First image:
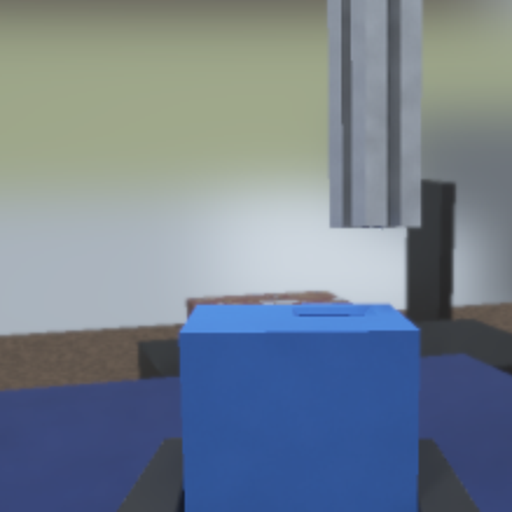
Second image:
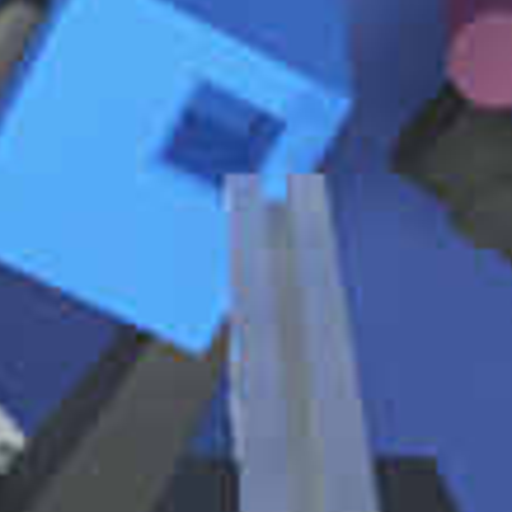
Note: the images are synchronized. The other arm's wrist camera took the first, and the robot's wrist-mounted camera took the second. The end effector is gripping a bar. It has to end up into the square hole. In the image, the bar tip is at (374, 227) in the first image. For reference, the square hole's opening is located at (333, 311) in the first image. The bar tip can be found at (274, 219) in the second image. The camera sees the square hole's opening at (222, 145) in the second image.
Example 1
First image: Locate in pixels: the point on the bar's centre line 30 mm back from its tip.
(374, 23)

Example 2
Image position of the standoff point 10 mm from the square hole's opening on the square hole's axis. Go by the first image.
(333, 246)

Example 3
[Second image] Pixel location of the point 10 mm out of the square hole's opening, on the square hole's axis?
(221, 181)

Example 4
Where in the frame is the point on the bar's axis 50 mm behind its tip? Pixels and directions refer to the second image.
(296, 441)

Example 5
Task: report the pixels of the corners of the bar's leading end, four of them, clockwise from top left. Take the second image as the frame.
(226, 174), (323, 173), (322, 262), (227, 264)

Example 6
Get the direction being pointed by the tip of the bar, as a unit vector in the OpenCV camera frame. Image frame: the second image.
[-0.07, -0.43, 0.90]

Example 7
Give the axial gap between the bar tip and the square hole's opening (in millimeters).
12.8 mm

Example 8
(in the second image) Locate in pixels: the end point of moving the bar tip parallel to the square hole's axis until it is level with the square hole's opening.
(273, 170)

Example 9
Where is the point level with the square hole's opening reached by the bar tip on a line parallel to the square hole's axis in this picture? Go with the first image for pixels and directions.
(374, 310)

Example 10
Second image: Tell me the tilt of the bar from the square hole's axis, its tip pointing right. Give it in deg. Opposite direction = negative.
-1.6

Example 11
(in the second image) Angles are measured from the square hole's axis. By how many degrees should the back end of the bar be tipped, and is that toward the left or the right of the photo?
1.6°, toward the left.

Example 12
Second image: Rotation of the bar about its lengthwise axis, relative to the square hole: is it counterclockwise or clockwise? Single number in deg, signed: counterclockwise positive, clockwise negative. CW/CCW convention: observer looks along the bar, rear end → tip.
29.0

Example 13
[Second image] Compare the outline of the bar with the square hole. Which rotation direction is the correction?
Clockwise

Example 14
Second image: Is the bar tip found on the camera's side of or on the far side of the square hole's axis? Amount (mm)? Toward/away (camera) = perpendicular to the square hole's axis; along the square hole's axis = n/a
Far side, 2.9 mm

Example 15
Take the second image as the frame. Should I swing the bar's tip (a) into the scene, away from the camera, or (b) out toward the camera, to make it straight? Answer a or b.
b

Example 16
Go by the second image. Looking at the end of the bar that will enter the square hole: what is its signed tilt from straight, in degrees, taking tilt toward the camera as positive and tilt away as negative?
-3.0°
